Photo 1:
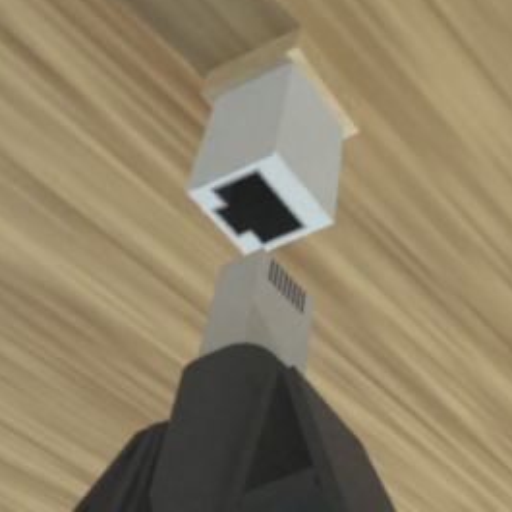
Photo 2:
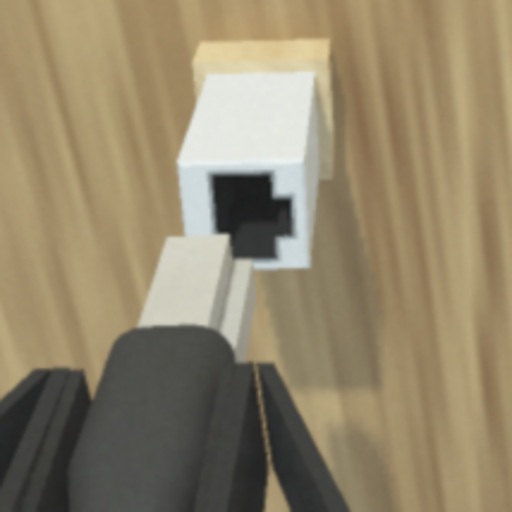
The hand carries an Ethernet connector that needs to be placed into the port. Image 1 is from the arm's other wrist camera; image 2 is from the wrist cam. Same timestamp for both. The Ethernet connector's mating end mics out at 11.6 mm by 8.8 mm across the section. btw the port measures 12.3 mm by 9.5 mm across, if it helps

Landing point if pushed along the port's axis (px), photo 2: (222, 206)
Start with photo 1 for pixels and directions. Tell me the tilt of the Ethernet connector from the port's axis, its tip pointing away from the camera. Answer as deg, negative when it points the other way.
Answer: 0
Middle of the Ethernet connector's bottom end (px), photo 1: (268, 282)
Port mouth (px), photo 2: (244, 217)
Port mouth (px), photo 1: (260, 208)
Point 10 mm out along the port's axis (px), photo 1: (248, 261)
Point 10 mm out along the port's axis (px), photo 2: (233, 270)
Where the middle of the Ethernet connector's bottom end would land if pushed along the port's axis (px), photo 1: (282, 209)
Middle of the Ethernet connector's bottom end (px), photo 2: (204, 279)
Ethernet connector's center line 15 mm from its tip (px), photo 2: (177, 383)
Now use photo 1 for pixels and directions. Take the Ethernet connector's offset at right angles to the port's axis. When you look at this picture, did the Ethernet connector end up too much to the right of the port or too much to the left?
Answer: right
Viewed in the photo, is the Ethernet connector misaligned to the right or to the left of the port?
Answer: Right
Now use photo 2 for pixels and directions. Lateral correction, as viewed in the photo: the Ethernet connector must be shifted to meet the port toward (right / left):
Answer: Right
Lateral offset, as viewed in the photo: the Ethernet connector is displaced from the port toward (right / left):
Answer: Left
